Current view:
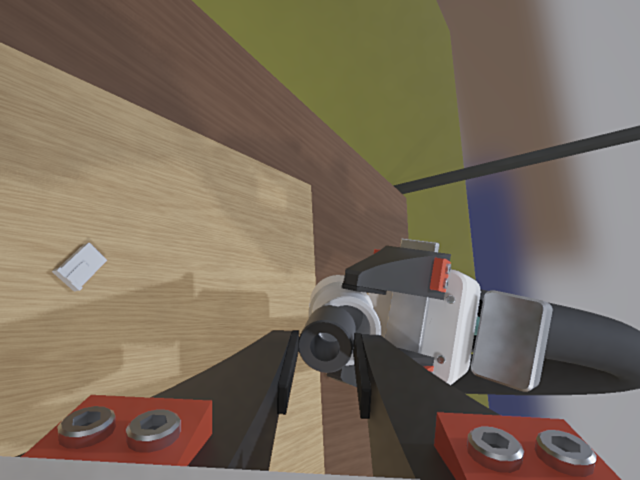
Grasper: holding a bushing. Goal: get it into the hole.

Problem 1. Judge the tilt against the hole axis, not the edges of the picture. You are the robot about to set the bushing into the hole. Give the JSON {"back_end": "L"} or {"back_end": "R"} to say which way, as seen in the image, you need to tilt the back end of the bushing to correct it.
{"back_end": "R"}
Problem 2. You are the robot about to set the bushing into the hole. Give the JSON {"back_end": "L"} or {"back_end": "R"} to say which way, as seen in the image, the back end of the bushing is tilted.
{"back_end": "L"}
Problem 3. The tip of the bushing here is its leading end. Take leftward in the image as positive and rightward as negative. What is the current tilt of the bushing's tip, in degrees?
-9°
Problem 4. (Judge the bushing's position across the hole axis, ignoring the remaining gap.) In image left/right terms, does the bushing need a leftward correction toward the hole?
No
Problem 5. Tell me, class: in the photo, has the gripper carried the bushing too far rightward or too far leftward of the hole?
It has carried it too far leftward.
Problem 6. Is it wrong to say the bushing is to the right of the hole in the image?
Yes
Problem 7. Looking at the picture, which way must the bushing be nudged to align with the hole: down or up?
Down
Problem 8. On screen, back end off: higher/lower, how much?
Lower, 6°
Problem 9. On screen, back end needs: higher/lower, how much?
Higher, 6°
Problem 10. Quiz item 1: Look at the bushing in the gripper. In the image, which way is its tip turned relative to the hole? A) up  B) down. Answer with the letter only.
A
